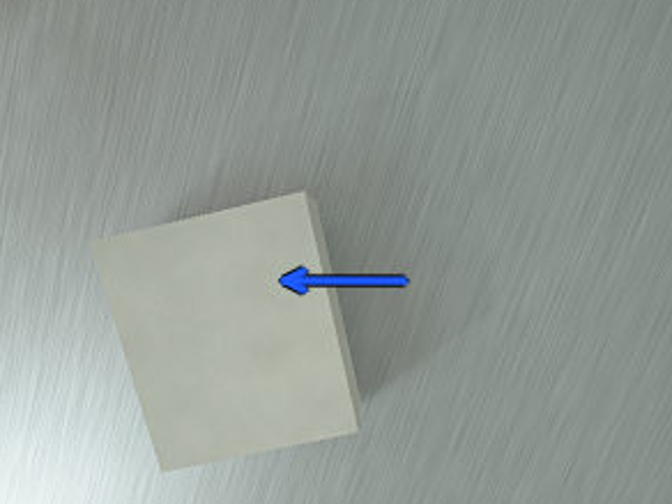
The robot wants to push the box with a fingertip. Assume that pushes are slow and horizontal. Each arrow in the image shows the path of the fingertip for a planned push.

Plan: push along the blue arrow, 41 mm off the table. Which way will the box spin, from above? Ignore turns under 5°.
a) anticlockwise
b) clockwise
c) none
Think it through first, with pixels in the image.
The push goes from [403, 280] to [284, 280].
In the image, it goes mostly left.
The center of mass is at [241, 332]. Projected to the push's height, it's at [237, 334].
The push's line passes above the center of mass.
Pushing left, above the center of mass, turns it counterclockwise.
Answer: a
